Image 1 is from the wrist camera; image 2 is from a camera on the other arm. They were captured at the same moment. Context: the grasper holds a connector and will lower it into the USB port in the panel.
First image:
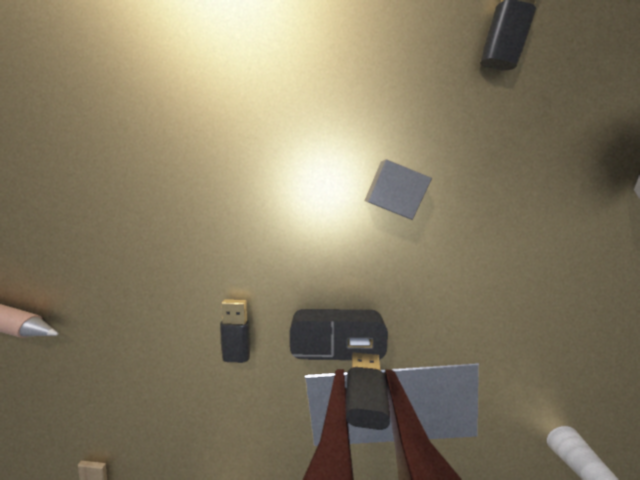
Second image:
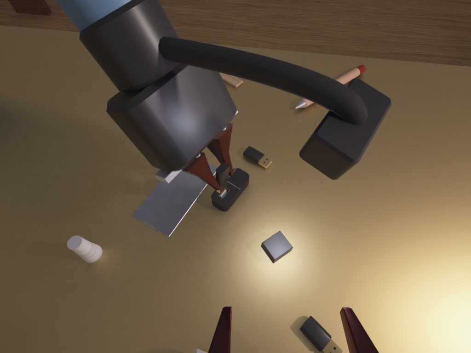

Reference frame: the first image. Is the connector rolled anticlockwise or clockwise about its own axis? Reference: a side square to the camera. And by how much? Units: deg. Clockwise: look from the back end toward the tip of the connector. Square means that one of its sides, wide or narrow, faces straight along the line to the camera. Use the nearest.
Clockwise, 5°
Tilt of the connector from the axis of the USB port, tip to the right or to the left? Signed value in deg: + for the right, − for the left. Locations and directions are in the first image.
6
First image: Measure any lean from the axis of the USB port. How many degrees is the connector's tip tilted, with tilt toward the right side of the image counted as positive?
6°
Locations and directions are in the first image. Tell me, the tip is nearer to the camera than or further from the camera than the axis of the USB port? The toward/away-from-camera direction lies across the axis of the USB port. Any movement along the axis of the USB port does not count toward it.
Further
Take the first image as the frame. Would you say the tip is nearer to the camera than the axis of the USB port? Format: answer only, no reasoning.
No
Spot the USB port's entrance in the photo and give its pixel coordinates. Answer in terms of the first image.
(360, 343)
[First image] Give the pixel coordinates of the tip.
(365, 357)
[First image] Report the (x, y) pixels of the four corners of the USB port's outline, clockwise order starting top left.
(347, 338), (372, 338), (372, 347), (347, 347)
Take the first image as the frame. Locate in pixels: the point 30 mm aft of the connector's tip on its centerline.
(367, 410)
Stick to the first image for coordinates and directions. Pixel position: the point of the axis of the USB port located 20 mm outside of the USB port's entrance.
(366, 370)
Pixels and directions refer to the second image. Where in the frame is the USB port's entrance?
(223, 193)
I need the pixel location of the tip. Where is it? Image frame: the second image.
(221, 188)
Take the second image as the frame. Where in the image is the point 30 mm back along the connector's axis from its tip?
(222, 170)
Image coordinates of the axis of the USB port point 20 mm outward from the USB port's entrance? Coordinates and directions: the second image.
(223, 183)
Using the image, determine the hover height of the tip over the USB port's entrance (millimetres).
10 mm
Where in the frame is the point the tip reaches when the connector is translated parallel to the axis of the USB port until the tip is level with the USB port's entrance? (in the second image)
(222, 193)
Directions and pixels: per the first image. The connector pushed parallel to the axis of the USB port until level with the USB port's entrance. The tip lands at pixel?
(362, 345)
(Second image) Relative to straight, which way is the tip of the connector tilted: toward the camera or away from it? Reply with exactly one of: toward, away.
toward
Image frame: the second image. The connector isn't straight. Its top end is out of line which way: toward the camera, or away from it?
away
